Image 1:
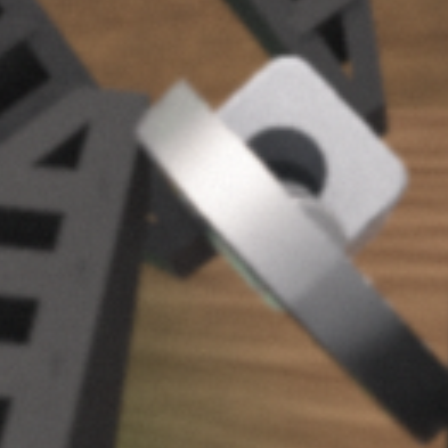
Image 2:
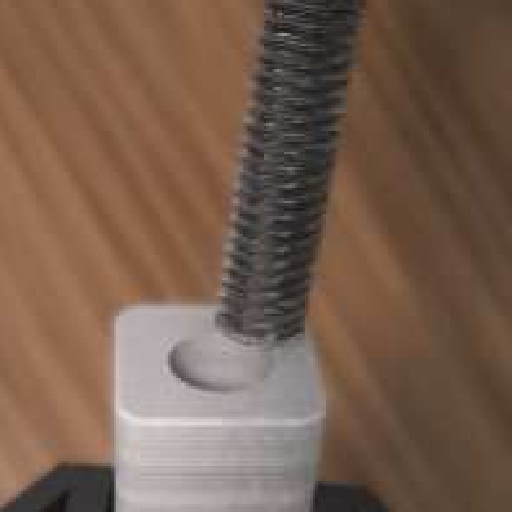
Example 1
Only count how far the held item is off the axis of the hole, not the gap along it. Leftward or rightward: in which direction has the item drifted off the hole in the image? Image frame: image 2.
Rightward

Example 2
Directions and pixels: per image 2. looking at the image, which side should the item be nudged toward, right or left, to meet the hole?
left

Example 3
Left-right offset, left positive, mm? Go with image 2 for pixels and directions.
-2.9 mm

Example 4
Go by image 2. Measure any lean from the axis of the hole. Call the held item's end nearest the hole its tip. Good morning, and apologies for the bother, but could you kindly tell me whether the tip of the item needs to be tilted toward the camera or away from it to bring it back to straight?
Away

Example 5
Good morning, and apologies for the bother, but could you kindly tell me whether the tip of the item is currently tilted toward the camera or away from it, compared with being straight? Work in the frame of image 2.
Toward

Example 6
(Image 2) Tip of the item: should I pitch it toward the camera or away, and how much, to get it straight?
Away, 9°

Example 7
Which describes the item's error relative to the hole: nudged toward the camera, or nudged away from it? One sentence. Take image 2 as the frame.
It's nudged away from the camera.

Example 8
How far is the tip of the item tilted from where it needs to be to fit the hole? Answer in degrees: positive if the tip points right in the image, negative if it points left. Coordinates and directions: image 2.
-4°

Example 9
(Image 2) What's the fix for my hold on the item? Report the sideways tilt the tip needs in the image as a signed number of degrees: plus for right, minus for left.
4°
